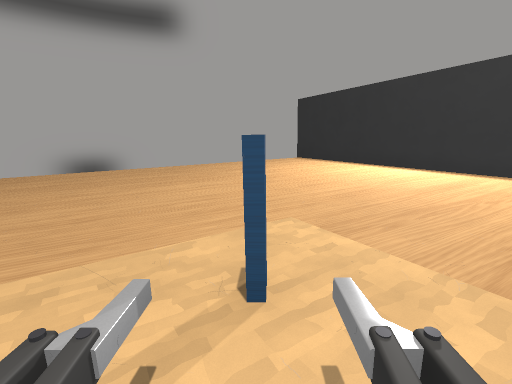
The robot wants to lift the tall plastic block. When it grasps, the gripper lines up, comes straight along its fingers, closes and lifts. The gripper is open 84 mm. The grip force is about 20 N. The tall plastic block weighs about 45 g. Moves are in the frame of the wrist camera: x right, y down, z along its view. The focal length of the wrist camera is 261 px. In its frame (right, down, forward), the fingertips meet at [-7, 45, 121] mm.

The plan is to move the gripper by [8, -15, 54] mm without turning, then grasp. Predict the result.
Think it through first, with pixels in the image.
Open fingertips: [194, 237] and [320, 235]
Their height above the table: 52 mm
Way in: clear.
Between the pads: nothing. They close 3 mm short of it.
Answer: The fingers miss it, and close on air.

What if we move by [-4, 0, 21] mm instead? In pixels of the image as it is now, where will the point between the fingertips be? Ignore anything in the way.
[235, 274]

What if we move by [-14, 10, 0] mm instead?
[211, 309]
